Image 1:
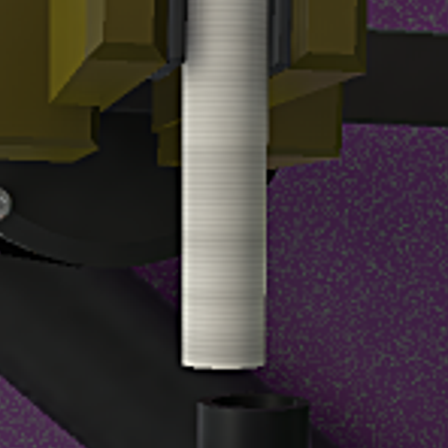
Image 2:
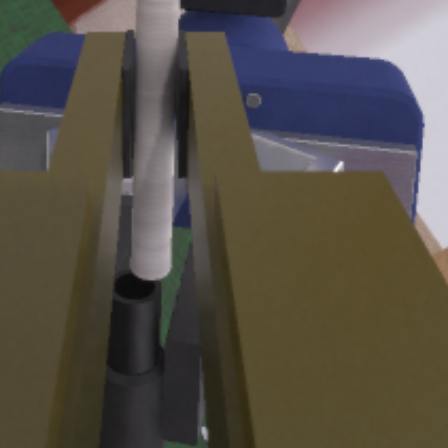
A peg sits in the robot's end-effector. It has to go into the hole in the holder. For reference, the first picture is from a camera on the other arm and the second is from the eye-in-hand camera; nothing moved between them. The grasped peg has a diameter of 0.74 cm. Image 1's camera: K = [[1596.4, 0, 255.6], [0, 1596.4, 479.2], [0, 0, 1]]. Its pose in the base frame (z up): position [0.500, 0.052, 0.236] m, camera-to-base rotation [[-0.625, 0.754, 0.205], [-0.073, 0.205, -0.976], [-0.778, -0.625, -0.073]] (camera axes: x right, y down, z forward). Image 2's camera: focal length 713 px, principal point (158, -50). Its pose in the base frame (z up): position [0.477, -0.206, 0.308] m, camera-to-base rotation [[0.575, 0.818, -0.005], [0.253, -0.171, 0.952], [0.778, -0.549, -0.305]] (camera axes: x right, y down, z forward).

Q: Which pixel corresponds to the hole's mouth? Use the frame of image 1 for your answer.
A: (254, 401)
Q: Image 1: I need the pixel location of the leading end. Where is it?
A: (224, 363)
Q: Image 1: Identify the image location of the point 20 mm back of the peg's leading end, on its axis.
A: (225, 137)
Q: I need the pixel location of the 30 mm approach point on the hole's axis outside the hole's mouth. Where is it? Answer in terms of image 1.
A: (258, 62)
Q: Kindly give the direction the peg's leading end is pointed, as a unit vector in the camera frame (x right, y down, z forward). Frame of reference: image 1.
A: [-0.01, 0.98, 0.19]
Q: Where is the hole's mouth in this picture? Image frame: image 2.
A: (134, 285)
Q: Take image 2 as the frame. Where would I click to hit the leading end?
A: (150, 267)
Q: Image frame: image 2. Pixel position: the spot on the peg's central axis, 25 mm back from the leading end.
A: (154, 143)
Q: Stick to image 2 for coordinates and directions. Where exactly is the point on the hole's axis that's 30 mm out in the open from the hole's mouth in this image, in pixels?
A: (137, 135)
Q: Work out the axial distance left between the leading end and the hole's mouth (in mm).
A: 3.6
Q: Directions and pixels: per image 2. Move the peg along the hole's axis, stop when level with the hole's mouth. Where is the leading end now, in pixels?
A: (150, 284)
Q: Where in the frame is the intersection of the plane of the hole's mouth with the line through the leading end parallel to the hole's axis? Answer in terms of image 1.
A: (223, 402)
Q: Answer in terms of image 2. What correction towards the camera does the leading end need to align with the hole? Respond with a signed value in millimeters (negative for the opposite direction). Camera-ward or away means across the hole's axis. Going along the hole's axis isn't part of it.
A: 0.6
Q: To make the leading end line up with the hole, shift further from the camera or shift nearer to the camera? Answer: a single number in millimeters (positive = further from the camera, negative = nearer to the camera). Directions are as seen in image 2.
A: -0.6
